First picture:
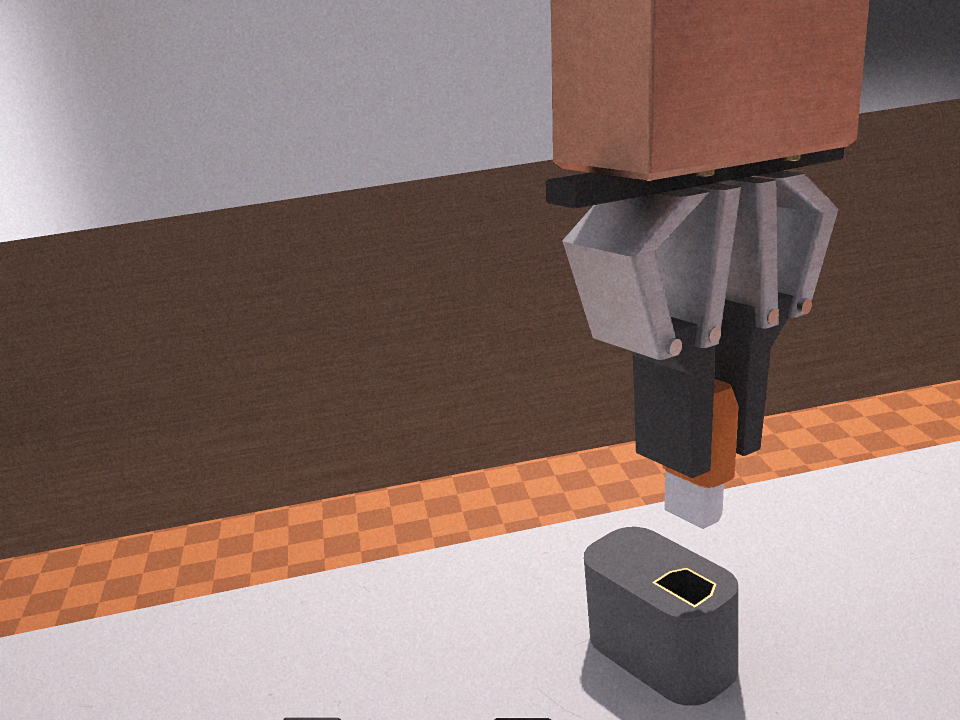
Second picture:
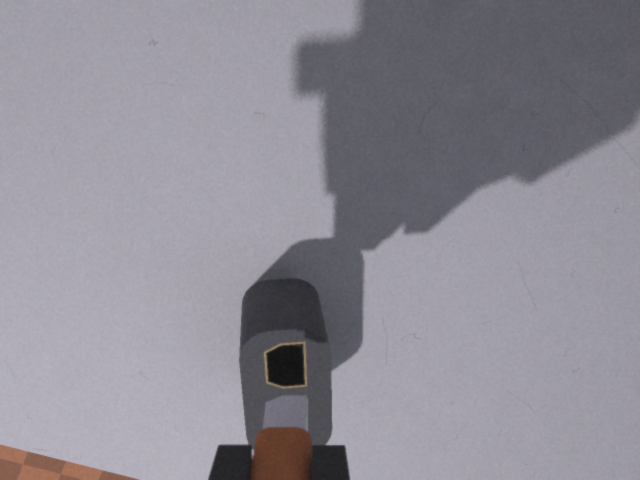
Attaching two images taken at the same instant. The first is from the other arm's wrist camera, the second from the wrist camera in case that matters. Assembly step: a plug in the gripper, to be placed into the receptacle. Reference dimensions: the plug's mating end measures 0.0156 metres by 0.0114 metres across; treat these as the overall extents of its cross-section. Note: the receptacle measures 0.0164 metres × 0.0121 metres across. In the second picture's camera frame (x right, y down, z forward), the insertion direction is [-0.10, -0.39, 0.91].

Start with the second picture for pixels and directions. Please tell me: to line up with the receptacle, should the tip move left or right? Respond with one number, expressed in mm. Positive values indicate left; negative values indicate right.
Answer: -0.8
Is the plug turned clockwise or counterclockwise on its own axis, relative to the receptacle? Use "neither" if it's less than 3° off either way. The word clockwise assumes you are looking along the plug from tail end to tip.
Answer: neither
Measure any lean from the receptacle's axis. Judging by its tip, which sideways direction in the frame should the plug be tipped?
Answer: Left
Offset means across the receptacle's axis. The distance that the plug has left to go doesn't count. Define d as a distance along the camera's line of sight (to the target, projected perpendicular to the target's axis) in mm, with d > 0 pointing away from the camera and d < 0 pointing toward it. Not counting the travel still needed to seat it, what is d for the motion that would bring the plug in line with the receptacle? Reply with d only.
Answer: 3.5
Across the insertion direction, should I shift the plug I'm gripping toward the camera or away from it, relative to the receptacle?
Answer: I should shift it away from the camera.
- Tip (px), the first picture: [696, 514]
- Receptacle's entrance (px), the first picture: [687, 585]
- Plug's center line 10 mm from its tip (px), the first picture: [697, 484]
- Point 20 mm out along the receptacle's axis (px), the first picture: [686, 533]
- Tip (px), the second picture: [286, 417]
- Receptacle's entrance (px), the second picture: [285, 366]
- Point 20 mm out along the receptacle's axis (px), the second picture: [289, 407]
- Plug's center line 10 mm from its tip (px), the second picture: [285, 444]
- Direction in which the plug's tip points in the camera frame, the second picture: [0.00, -0.41, 0.91]
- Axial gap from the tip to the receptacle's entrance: 28.2 mm
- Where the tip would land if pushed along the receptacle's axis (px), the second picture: [282, 357]
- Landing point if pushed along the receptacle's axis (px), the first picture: [697, 588]
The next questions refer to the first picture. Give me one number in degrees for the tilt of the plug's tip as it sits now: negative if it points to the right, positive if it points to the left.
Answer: +3°
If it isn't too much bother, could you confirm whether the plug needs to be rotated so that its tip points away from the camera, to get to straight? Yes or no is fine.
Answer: Yes
